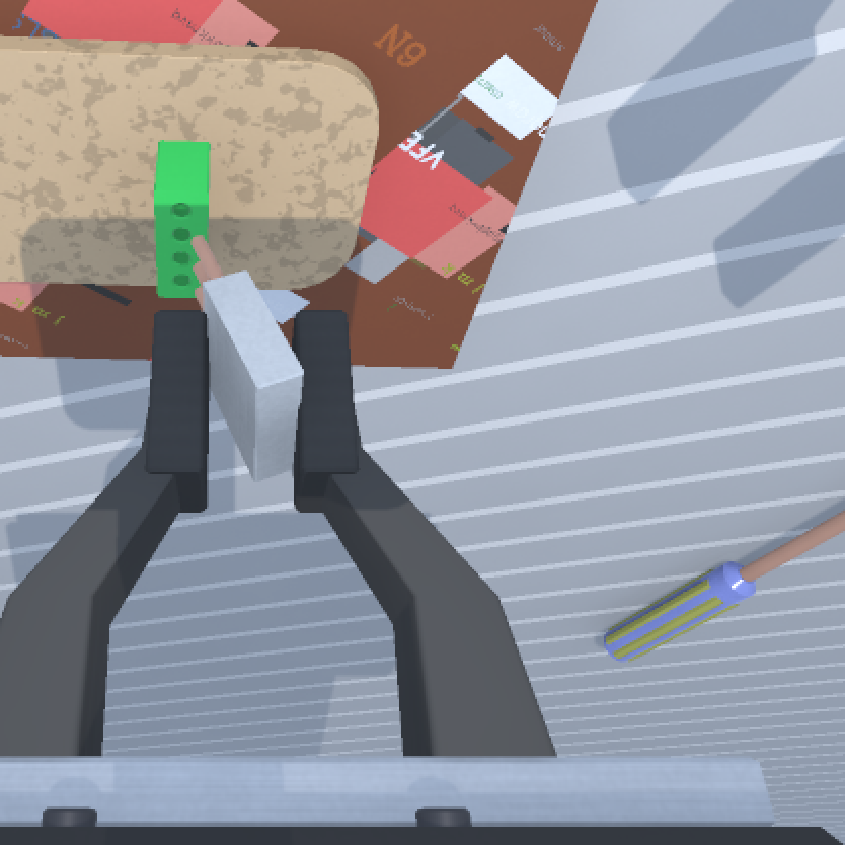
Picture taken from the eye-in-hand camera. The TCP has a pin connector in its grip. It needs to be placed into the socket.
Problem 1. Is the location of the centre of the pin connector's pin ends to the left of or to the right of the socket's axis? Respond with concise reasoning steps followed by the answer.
Leading end at (199, 279), socket at (181, 247)
Gap along the axis ≈ 8.4 mm
Pushed straight in, it lands at (201, 238)
Its miss has a component of 19.4 px to the right
Scale that way ≈ 6.54 px/mm
Offset = 19.4 / 6.54 = 3.0 mm
So: right
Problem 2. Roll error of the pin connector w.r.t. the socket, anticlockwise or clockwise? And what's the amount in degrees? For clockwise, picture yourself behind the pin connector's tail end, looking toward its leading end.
3 deg anticlockwise
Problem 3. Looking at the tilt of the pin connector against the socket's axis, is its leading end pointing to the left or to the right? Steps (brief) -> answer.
Leading end at (199, 279)
20 mm back along its center line: (251, 380)
If it were straight, that would be at (195, 390)
The difference has a component of 55.5 px to the right
At about 7.59 px/mm, that's 55.5 / 7.59 = 7.3 mm
Its tail end leans asin(7.3 / 20) = 21° that way, so its leading end points to the left
So: left
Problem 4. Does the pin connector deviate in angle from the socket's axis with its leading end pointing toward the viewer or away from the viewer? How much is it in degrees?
3 deg away
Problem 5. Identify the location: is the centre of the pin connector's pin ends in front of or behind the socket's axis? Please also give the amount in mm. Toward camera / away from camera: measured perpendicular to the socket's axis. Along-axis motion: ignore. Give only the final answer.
2.2 mm in front
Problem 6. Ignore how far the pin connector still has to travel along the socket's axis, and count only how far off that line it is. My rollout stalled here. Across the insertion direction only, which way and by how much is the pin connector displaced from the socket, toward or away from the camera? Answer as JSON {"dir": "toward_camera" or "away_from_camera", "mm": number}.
{"dir": "toward_camera", "mm": 2.2}
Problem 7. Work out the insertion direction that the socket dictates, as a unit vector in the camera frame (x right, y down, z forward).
[0.00, -0.77, 0.64]
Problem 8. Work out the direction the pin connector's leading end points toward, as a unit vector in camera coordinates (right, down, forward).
[-0.37, -0.70, 0.61]
